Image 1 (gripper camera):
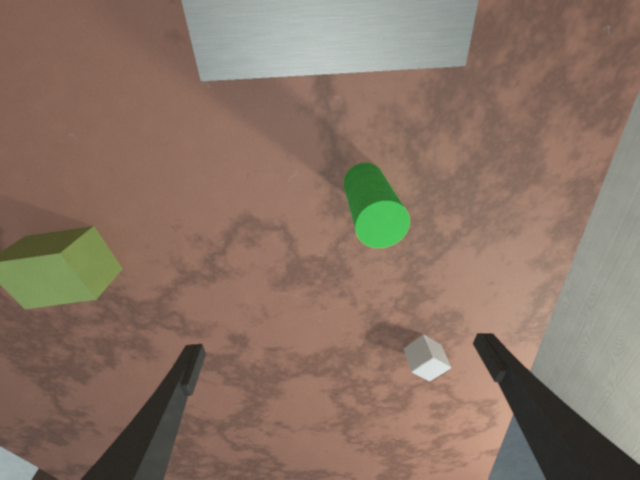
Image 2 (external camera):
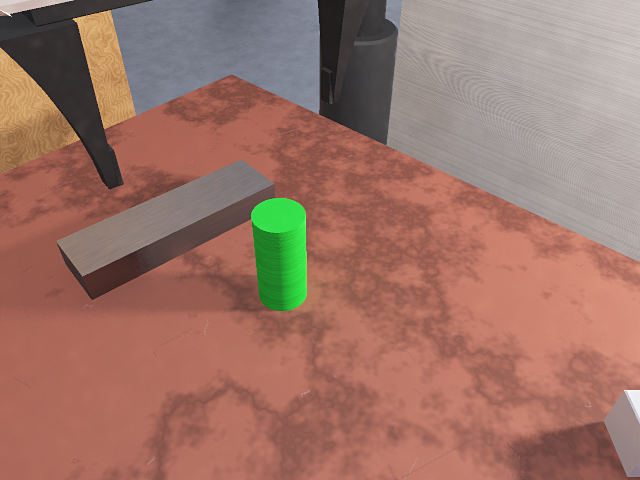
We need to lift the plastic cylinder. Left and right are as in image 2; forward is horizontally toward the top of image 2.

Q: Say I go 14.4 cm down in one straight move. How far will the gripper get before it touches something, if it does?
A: About 13.2 cm
